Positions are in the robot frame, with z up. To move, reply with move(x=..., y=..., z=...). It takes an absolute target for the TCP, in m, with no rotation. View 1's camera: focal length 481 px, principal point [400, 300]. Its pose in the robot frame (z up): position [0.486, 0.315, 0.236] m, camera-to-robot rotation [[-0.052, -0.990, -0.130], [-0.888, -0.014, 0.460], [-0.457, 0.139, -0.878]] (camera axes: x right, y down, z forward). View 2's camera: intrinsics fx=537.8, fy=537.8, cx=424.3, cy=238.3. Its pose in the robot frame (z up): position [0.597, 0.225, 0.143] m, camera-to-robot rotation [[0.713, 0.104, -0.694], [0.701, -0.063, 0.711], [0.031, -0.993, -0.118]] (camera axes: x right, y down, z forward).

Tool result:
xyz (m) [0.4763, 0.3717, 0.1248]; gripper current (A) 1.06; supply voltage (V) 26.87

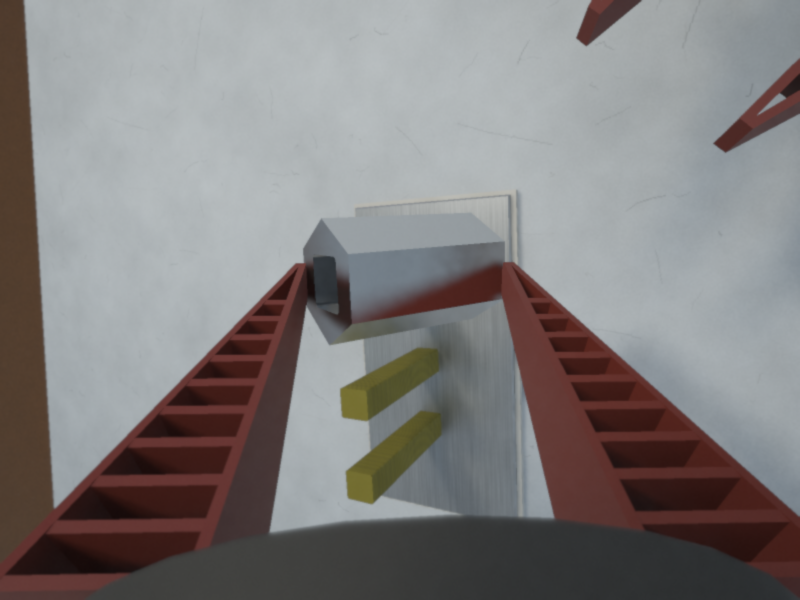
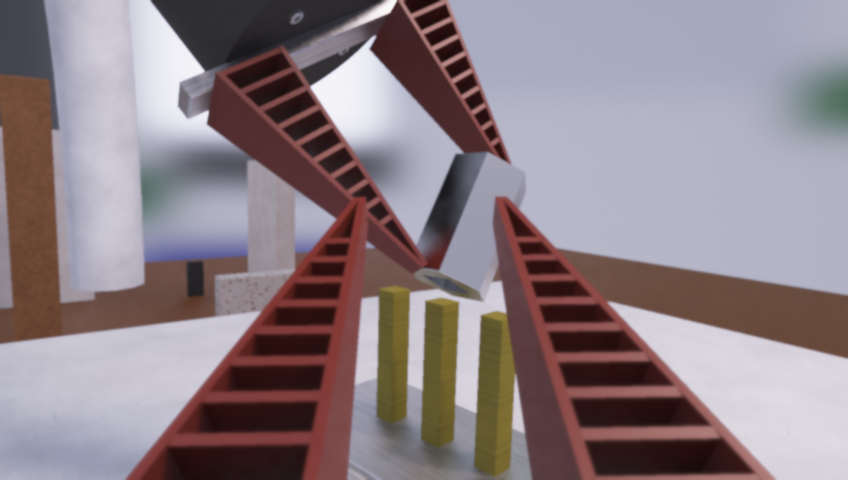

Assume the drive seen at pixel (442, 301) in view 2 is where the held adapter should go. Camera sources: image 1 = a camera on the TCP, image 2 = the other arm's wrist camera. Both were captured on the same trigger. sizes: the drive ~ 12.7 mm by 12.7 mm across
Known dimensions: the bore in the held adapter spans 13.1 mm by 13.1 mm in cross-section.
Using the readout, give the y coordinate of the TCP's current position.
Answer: 0.3717
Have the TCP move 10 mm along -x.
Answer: move(x=0.4663, y=0.3717, z=0.1248)
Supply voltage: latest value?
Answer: 26.87 V
